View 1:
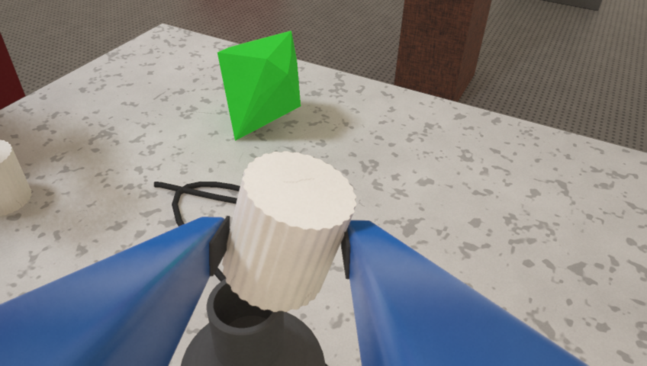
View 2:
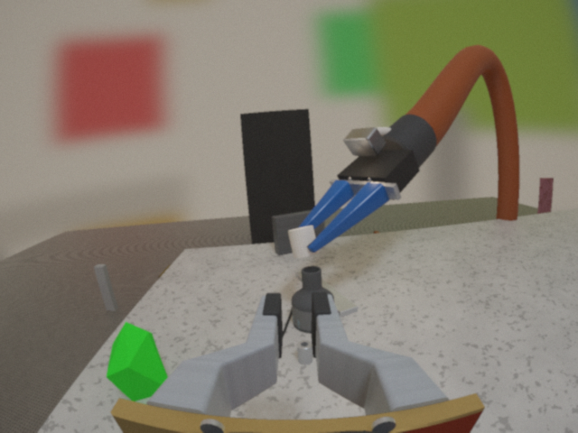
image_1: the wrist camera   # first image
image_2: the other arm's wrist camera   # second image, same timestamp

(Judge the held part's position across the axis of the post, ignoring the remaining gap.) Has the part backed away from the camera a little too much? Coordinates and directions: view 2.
Yes
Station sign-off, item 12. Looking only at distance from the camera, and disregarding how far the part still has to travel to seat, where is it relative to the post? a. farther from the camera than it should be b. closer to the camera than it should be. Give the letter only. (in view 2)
a
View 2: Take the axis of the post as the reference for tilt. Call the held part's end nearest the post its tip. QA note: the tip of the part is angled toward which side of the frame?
Right
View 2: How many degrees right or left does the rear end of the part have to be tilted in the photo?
9° right.
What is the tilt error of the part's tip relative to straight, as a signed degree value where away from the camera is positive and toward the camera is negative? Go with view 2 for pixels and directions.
-12°
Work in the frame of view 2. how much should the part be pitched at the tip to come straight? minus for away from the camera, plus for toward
-12°
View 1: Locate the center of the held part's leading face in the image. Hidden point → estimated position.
(273, 269)
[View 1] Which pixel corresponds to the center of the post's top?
(244, 301)
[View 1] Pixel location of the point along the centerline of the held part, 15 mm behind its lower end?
(286, 229)
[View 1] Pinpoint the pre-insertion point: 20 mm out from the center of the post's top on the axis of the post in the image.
(239, 253)
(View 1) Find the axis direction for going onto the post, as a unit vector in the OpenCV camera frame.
[-0.02, 0.76, 0.65]
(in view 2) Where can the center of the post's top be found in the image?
(311, 269)
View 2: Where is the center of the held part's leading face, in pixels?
(306, 254)
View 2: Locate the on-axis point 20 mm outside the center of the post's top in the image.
(310, 251)
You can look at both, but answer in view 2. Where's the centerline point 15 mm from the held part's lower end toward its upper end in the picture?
(303, 241)
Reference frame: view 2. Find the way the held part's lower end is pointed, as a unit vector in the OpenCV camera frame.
[0.22, 0.98, 0.00]
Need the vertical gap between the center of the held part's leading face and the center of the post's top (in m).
0.014
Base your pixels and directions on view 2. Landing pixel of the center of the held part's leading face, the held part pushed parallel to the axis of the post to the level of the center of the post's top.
(306, 267)
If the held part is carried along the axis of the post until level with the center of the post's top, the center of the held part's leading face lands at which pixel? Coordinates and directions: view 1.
(275, 302)
